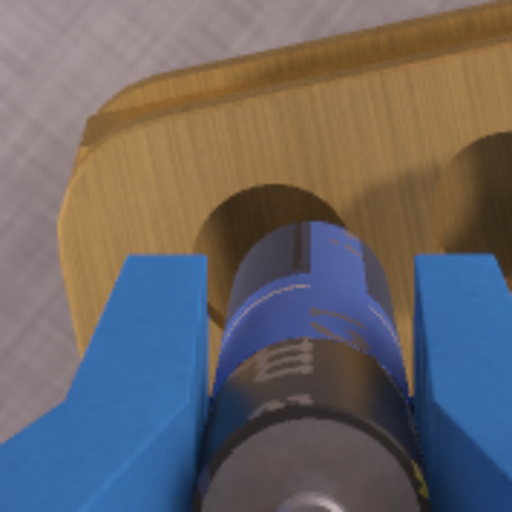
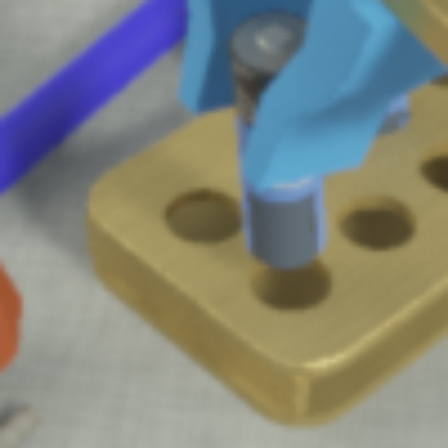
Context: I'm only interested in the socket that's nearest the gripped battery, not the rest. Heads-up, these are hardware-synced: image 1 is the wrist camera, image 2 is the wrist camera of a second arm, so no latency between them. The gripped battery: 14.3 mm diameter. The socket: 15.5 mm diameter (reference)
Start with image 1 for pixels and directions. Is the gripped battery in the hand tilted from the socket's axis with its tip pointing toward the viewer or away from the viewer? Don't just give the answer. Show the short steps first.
Tip at (310, 302)
30 mm back along its center line: (310, 416)
If it were straight, that would be at (338, 473)
The difference has a component of 58.1 px toward the viewer
At about 13.99 px/mm, that's 58.1 / 13.99 = 4.2 mm
Its tail end leans asin(4.2 / 30) = 8° that way, so its tip points away from the viewer
So: Away
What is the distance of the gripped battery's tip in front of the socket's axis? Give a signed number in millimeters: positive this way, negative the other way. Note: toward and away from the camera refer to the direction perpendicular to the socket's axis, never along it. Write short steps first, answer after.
Image 1: tip at (310, 302), socket at (272, 265)
Image 2: tip at (285, 238), socket at (290, 281)
Let g be the gap along the axis, d the offset away from image 1's camera, and s the offset to the right in image 1
s ≈ 3.0 mm
In image 1 it looks 3.6 mm out along the axis: 0.36 g + 0.93 d - 0.03 s = 3.6
In image 2 it looks 7.6 mm out along the axis: 0.7 g + 0.49 d + 0.52 s = 7.6
Solving: g = 8.0 mm, d = 0.9 mm
So: -0.9
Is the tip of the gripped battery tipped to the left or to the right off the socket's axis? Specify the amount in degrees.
3° right
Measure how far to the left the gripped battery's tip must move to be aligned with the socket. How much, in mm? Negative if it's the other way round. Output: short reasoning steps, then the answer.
Tip at (310, 302), socket at (272, 265)
Gap along the axis ≈ 8.1 mm
Pushed straight in, it lands at (305, 268)
Its miss has a component of 31.4 px to the right
Scale that way ≈ 10.6 px/mm
Offset = 31.4 / 10.6 = 3.0 mm
So: 3.0
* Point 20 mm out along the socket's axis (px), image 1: (282, 356)
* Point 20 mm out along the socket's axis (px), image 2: (295, 201)
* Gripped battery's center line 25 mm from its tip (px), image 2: (279, 147)
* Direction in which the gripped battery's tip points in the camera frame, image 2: [0.03, 0.61, 0.79]
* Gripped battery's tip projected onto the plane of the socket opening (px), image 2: (283, 270)
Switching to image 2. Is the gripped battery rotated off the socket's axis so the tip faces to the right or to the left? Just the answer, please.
Right
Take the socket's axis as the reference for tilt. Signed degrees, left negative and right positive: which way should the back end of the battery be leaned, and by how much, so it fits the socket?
+4°
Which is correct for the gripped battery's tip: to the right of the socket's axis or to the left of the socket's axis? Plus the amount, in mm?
1.4 mm left
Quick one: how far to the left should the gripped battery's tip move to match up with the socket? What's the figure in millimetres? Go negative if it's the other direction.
-1.4
